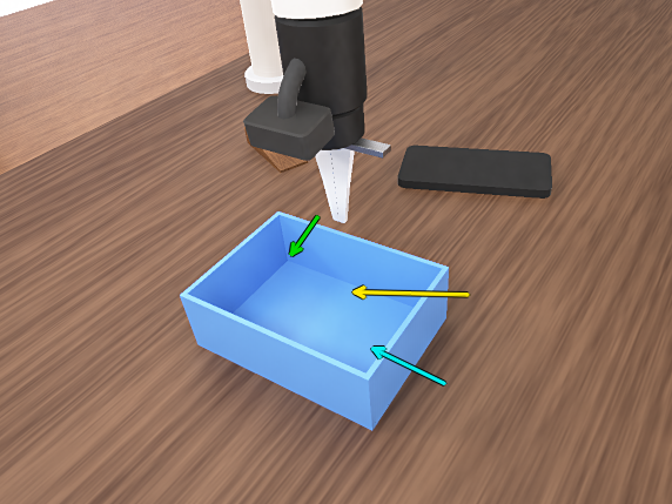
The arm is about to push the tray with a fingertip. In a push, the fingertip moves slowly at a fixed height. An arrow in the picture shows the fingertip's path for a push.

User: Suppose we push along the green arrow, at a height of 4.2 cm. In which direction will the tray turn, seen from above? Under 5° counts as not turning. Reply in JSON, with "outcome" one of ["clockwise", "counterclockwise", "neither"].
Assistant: {"outcome": "counterclockwise"}
